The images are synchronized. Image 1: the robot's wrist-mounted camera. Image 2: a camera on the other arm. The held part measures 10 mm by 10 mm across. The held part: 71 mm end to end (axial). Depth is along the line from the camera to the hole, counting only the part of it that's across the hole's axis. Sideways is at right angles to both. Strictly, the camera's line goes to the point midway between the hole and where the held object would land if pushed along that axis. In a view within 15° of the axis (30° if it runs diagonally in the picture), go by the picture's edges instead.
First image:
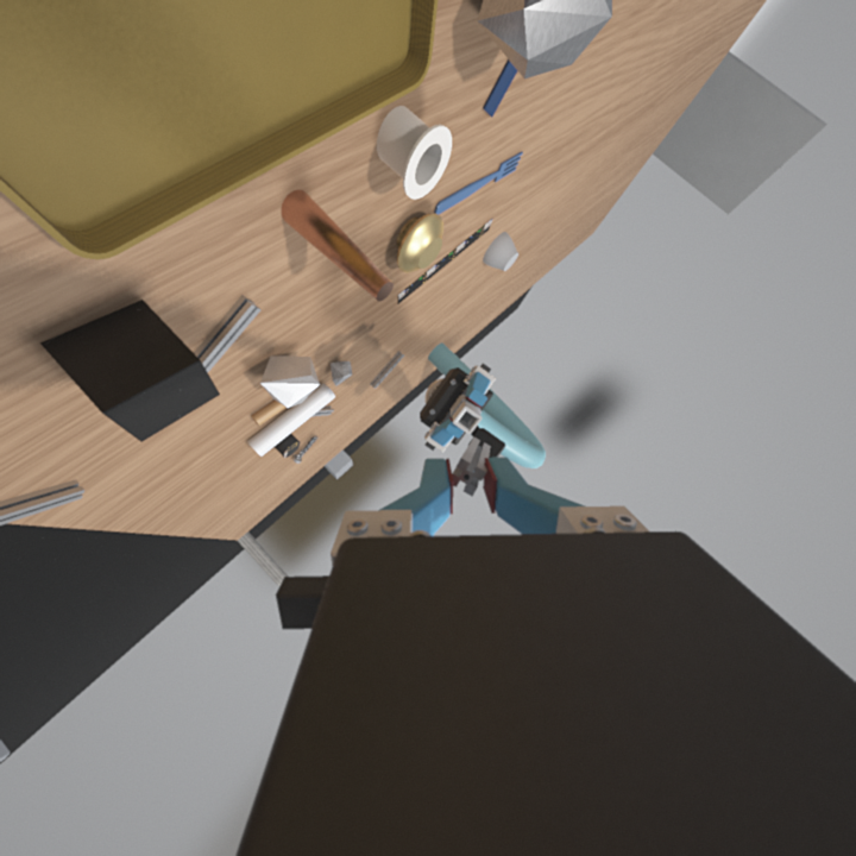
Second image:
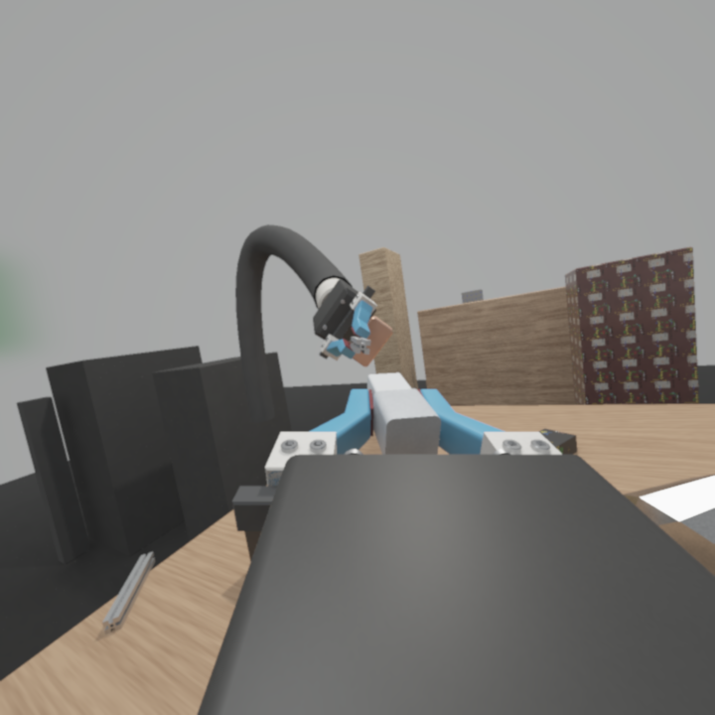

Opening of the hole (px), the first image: (467, 420)

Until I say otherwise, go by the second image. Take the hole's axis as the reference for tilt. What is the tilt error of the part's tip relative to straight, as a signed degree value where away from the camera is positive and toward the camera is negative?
-13°

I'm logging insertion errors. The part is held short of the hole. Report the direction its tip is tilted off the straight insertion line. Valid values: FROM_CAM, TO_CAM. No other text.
TO_CAM
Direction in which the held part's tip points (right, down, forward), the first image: [0.19, -0.08, 0.98]
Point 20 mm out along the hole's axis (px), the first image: (469, 427)
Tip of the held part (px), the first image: (477, 449)
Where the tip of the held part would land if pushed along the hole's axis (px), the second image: (387, 388)
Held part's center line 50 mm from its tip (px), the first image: (470, 466)
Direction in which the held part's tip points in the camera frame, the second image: [0.08, 0.10, -0.99]
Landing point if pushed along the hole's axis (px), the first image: (469, 418)

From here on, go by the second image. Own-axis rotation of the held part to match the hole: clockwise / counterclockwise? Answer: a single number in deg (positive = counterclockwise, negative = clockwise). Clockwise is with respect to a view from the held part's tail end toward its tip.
-8
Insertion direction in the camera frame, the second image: [0.15, 0.32, -0.94]

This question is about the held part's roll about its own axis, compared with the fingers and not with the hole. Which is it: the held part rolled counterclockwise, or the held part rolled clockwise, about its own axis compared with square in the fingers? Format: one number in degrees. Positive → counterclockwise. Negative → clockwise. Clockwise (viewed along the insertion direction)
-29
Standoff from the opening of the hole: 70.8 mm
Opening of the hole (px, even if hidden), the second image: (383, 389)
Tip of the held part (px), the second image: (363, 346)

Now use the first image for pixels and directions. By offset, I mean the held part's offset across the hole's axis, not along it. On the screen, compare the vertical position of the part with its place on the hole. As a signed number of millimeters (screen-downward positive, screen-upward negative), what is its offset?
-1.3 mm

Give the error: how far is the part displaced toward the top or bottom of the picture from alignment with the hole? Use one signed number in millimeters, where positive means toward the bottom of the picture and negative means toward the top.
-1.3 mm

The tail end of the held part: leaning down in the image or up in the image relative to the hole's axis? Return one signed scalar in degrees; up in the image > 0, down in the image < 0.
+10

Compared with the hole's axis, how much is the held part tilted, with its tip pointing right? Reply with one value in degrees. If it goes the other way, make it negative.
+8
